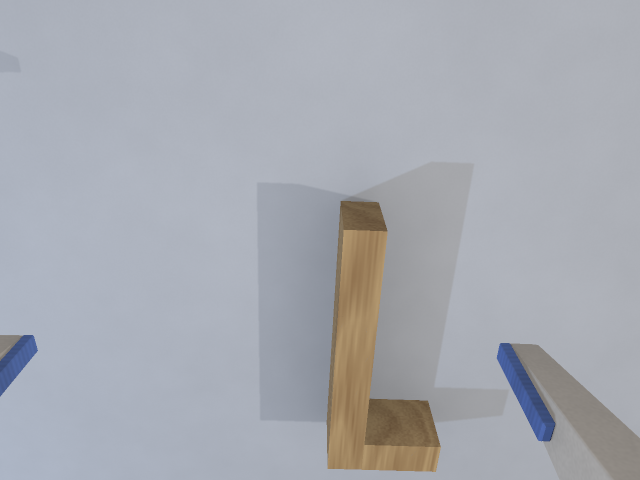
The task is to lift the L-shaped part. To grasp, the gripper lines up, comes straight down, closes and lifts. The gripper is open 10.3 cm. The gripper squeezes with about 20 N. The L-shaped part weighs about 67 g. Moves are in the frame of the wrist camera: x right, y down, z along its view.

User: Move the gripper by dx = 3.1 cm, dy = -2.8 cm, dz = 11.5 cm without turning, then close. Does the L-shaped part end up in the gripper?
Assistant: Yes

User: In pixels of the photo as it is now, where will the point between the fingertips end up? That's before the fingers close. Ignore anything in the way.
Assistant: [361, 231]

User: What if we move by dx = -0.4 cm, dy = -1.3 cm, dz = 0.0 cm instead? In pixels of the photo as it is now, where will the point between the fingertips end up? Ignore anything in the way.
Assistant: [248, 289]
